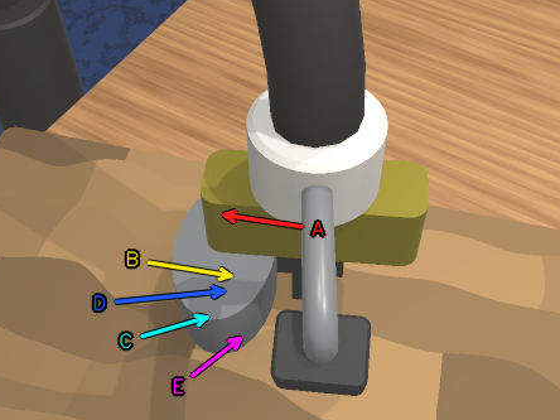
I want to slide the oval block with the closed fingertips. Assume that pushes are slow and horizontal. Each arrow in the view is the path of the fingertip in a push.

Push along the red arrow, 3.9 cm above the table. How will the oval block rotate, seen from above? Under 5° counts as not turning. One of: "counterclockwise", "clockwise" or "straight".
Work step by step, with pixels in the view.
The push goes from [301, 226] to [224, 214].
In the view, it goes mostly left.
The center of mass is at [227, 266]. Projected to the push's height, it's at [225, 250].
The push's line passes above the center of mass.
Pushing left, above the center of mass, turns it counterclockwise.
Answer: counterclockwise
